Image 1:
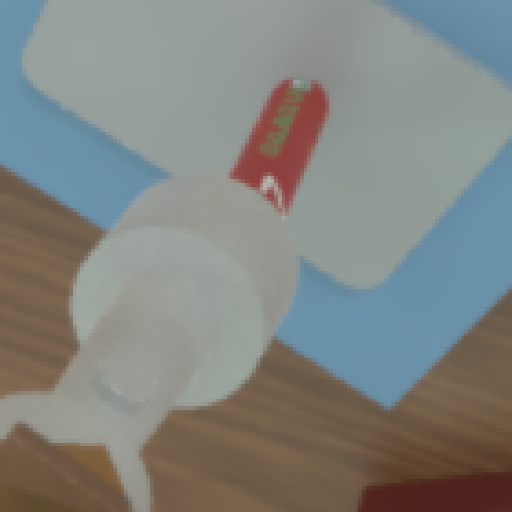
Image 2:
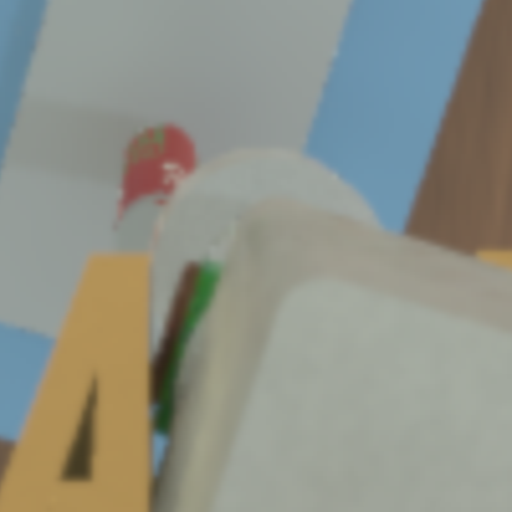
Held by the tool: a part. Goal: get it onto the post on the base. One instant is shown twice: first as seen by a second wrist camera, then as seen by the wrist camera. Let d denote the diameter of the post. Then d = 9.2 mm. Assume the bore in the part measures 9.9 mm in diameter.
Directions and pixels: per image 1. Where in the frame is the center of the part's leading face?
(204, 264)

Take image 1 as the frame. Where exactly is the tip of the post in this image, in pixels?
(213, 291)

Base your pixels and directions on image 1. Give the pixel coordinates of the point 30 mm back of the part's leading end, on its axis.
(103, 409)

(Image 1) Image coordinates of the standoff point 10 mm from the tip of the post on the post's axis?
(193, 335)

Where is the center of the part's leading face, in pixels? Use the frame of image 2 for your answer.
(261, 258)

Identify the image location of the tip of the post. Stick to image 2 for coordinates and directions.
(160, 246)

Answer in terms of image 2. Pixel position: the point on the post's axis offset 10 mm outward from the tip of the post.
(160, 269)

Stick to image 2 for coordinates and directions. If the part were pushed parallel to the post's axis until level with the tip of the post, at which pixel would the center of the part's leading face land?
(255, 235)

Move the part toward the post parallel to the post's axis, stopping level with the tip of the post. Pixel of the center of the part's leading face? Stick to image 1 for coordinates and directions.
(226, 219)

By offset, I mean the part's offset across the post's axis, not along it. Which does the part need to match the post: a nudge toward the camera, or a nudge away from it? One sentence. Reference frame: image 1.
It needs a nudge away from the camera.

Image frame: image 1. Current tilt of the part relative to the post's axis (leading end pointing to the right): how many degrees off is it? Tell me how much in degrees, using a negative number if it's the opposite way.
5

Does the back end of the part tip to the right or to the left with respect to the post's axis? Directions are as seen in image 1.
Left

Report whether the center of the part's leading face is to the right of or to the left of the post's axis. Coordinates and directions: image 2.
Right
